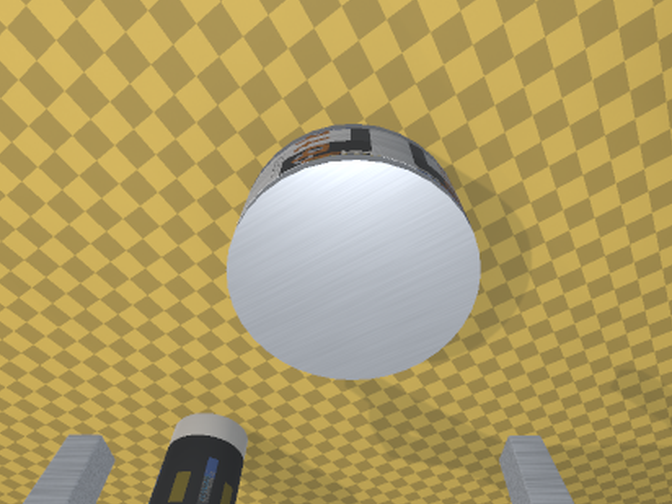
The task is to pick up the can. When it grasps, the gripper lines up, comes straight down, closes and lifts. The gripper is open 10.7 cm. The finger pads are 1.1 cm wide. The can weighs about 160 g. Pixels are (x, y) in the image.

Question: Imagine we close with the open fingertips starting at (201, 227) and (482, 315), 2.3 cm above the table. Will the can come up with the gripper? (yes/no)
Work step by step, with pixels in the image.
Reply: Way in: clear.
The fingers overlap it by 1.2 cm from their tips.
Width at the pads: 8.4 cm
Once gripped, the pads press on it head-on.
Weight: about 160 g
Center of mass: (353, 264), 0.1 cm horizontally from the middle of where it's gripped
The pads can hold that.
Answer: yes
